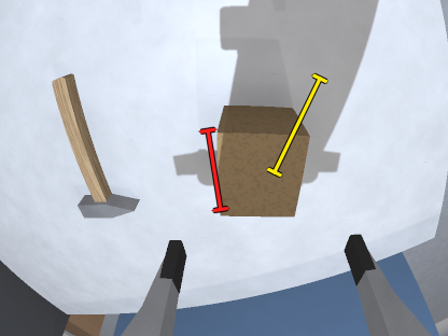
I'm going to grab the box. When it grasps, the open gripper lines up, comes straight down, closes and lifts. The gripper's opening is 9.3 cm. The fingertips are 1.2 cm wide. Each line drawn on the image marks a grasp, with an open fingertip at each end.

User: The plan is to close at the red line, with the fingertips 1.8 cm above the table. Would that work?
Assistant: No
